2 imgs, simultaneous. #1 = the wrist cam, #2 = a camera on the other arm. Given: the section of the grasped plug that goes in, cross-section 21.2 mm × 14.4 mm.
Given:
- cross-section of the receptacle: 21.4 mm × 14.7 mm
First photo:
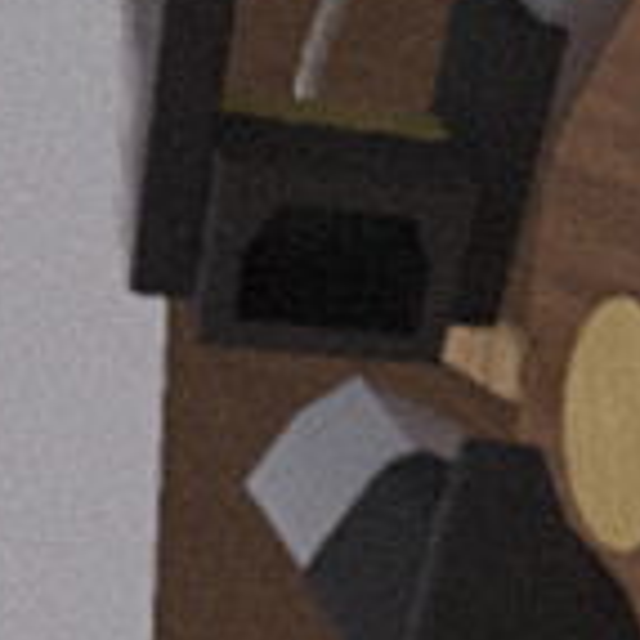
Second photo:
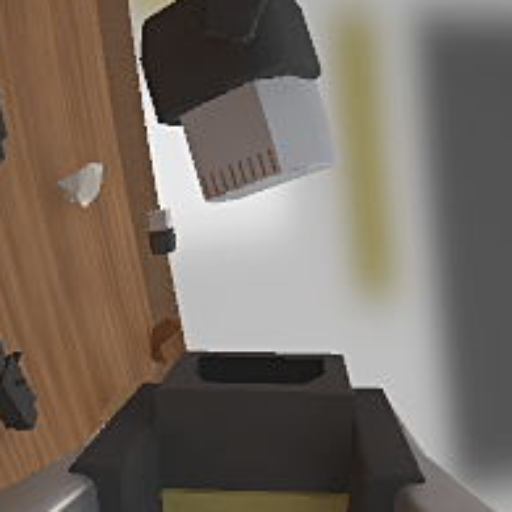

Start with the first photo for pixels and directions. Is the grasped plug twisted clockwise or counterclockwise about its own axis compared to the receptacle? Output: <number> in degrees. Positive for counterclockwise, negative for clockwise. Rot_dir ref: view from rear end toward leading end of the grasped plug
-28
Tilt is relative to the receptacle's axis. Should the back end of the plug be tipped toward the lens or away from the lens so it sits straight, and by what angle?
Toward the lens, 12°
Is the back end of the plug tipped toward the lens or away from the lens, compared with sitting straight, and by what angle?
Away from the lens, 12°
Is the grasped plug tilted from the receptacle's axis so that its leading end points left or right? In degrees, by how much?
left, 14 degrees
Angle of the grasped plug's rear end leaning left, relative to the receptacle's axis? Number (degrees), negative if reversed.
-14
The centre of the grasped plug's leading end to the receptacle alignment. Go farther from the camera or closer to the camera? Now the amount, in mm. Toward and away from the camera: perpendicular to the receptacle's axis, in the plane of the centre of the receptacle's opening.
closer, 5.8 mm
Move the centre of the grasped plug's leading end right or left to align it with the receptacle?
right
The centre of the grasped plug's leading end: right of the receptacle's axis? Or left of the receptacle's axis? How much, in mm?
left, 3.4 mm
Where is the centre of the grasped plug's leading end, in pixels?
(364, 456)
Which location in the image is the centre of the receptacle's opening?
(337, 270)
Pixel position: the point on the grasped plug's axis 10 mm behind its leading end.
(411, 516)
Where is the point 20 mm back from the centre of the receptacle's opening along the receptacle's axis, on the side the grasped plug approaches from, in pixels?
(366, 353)
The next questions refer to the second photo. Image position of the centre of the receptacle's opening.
(258, 369)
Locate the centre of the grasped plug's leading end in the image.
(266, 184)
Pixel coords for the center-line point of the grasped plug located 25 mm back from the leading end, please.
(223, 46)
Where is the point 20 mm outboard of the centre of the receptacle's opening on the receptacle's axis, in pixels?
(259, 243)
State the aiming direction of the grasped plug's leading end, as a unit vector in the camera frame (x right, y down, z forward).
[0.28, 0.93, 0.24]
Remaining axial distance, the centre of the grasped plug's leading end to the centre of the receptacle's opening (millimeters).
29.2 mm
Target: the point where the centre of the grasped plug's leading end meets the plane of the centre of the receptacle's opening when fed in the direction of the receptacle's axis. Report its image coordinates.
(263, 358)
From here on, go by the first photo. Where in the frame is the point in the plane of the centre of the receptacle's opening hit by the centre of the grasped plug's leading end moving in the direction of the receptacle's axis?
(323, 324)
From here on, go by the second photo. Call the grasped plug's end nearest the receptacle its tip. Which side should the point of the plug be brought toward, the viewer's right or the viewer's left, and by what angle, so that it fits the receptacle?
The viewer's left, 18°
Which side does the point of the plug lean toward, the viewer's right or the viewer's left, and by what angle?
The viewer's right, 18°
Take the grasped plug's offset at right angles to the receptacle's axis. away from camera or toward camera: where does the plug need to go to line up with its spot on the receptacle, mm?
toward camera, 6.7 mm
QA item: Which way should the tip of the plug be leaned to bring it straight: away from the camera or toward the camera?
The tip should be leaned 5° away from the camera.
